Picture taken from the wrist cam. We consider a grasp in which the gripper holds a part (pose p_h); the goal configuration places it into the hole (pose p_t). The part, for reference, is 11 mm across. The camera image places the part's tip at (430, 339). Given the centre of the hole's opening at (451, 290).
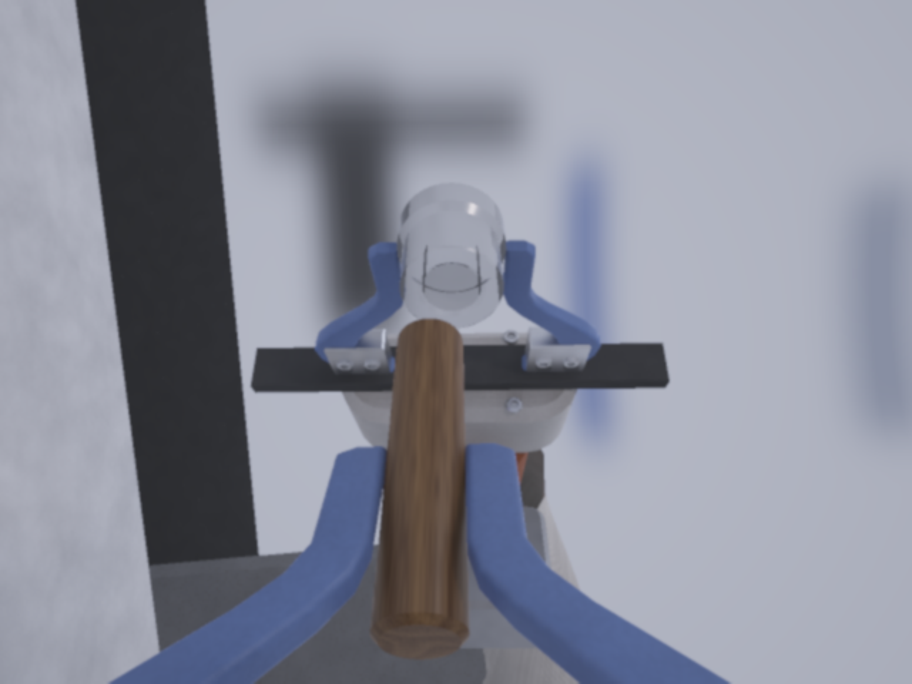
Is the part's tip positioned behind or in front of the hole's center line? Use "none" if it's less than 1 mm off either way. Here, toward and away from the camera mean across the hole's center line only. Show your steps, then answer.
Tip at (430, 339), hole at (451, 290)
Gap along the axis ≈ 20.9 mm
Pushed straight in, it lands at (432, 267)
Its miss has a component of 22.6 px toward the viewer
Scale that way ≈ 4.1 px/mm
Offset = 22.6 / 4.1 = 5.5 mm
Final answer: In front
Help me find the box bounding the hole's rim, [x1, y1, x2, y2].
[422, 266, 481, 313]
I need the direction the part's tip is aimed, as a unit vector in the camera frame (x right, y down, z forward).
[-0.01, -0.67, 0.74]
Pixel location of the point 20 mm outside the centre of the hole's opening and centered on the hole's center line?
(452, 359)
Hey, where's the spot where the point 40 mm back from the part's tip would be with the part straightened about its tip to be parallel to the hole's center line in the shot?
(422, 560)
